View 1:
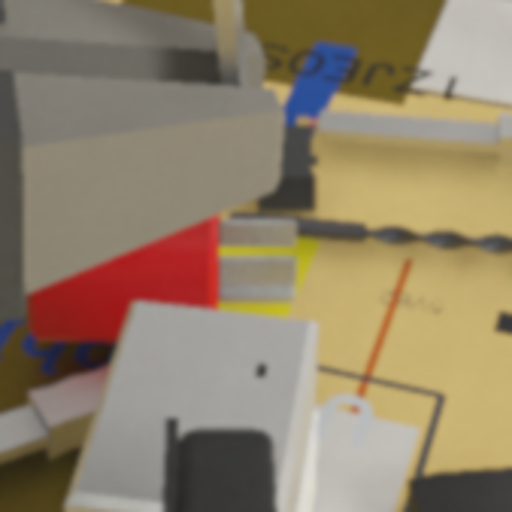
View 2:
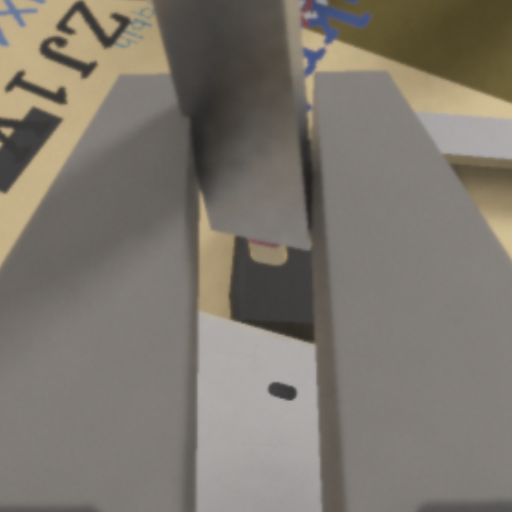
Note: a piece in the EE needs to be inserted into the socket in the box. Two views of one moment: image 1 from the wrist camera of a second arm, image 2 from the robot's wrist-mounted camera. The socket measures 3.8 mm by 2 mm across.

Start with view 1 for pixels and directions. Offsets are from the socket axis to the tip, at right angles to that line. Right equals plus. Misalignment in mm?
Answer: -3 mm
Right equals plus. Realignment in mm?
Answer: 3 mm
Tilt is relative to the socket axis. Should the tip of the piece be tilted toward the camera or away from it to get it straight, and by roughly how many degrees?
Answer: Away from the camera, 2°
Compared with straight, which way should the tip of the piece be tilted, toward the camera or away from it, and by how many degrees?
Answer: Away from the camera, 2°
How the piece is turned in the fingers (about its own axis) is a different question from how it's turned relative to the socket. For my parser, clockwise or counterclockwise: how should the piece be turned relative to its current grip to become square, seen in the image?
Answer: counterclockwise
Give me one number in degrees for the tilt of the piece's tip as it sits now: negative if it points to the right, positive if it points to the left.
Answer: -5°
